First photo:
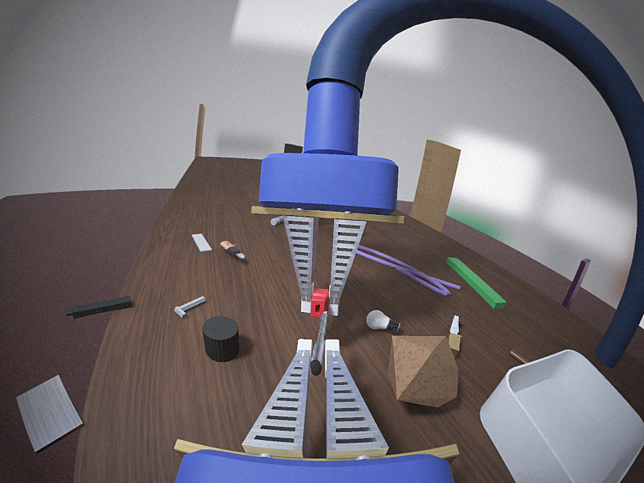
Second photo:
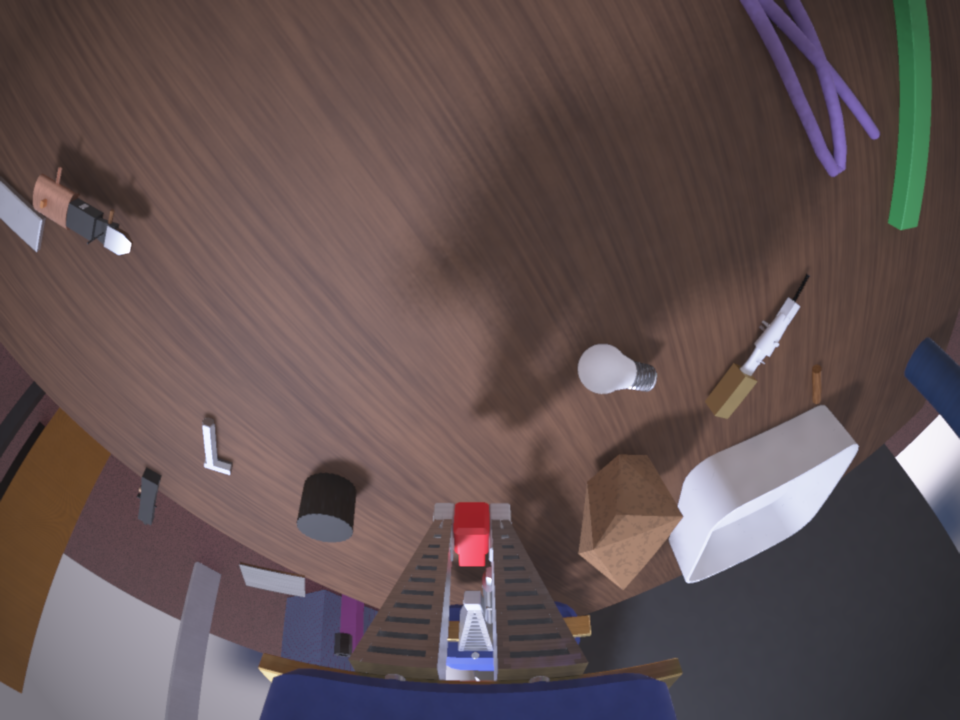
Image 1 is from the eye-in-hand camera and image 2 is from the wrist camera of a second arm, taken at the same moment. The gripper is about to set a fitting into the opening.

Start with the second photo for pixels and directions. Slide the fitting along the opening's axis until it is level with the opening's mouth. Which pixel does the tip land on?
(489, 556)
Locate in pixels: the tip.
(489, 572)
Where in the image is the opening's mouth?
(472, 553)
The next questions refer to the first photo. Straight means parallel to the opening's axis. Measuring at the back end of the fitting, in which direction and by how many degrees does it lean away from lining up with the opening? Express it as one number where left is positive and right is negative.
-4°
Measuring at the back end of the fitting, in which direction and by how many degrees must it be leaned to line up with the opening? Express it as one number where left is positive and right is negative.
+4°
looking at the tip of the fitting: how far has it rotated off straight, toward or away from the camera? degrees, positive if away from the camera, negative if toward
-8°
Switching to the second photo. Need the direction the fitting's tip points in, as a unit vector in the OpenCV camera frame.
[-0.03, -0.83, -0.56]
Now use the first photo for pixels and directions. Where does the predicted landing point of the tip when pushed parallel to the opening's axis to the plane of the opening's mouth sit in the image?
(327, 308)
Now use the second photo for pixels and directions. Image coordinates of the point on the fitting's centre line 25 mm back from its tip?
(489, 594)
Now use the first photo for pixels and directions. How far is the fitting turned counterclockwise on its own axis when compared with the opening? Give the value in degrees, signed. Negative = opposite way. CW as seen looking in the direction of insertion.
3
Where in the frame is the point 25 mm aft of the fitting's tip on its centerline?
(321, 336)
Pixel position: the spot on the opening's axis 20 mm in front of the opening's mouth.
(313, 320)
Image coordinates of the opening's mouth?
(317, 309)
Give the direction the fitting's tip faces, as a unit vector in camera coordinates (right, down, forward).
[0.10, -0.30, 0.95]
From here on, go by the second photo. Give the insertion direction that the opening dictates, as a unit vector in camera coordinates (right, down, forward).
[0.00, -0.91, -0.42]
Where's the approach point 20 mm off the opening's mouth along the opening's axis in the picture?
(472, 579)
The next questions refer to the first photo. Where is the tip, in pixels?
(325, 314)
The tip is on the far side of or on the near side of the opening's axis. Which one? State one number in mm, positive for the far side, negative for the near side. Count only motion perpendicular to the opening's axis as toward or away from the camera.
-3.2
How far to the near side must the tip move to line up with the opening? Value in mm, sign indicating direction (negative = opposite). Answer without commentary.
-3.2
